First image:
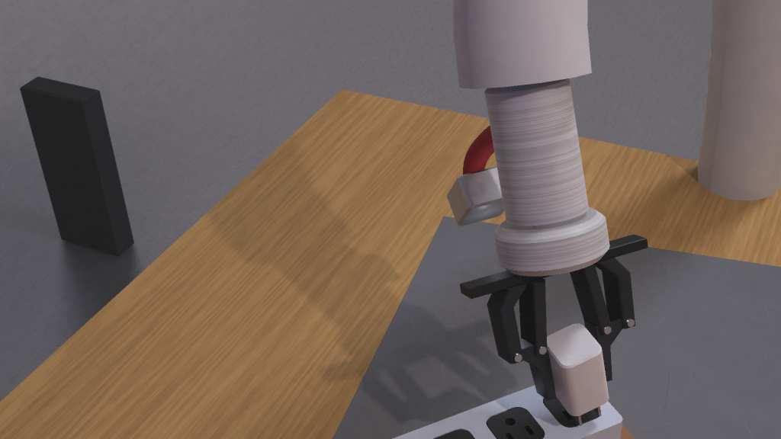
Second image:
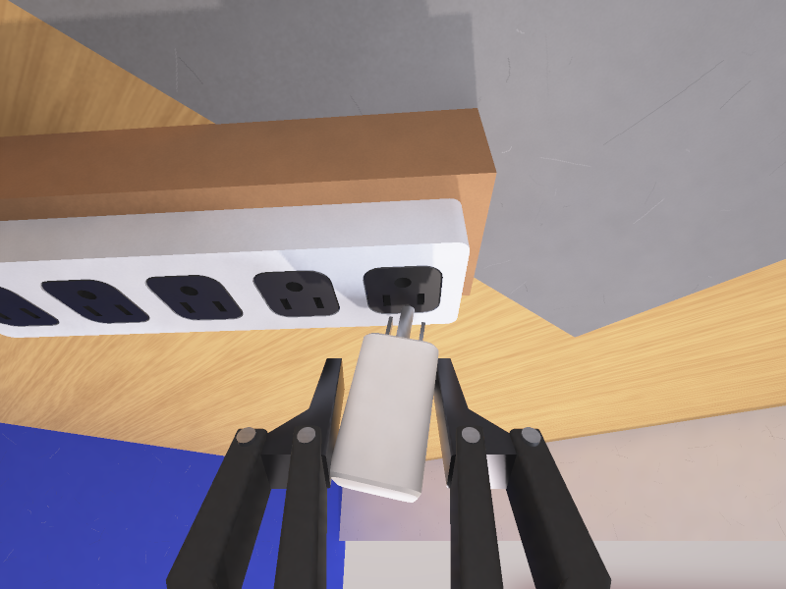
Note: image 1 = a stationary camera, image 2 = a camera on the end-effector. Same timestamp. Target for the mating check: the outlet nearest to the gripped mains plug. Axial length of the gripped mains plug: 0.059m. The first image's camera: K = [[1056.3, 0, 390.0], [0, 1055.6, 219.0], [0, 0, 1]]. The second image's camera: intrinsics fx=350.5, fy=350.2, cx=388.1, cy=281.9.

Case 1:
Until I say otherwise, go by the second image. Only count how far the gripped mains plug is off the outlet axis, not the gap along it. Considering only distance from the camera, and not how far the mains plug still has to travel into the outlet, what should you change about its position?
Move it closer to the camera
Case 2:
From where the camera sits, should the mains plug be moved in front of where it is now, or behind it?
in front
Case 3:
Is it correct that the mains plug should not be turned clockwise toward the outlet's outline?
Yes
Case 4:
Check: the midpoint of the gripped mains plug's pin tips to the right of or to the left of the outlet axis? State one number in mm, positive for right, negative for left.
1.3
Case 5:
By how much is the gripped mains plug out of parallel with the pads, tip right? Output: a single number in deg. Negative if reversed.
11
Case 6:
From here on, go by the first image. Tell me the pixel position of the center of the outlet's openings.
(571, 406)
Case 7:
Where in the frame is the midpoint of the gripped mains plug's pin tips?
(583, 411)
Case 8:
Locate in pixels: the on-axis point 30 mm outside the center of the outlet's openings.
(574, 369)
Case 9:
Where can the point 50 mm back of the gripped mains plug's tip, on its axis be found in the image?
(573, 354)
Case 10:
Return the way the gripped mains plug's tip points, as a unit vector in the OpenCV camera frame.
[0.22, 0.75, 0.62]
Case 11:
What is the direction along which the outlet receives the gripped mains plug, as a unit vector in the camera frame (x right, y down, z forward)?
[0.04, 0.82, 0.57]
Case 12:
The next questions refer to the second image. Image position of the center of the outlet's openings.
(403, 292)
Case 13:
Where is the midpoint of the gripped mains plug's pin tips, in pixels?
(407, 316)
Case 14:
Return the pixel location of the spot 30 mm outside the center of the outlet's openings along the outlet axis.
(405, 370)
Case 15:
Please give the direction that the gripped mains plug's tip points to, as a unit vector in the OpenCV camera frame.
[0.19, -0.80, 0.57]
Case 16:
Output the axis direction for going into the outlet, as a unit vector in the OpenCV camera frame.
[0.00, -0.81, 0.59]
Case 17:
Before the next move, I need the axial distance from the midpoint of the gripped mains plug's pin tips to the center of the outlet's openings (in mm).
4.0 mm
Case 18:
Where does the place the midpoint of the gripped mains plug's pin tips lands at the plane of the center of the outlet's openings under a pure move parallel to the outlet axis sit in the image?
(407, 307)
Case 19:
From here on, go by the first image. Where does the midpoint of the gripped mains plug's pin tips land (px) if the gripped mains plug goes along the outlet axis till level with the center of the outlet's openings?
(583, 416)
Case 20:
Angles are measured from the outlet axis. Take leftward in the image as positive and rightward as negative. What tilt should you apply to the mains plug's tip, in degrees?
9°
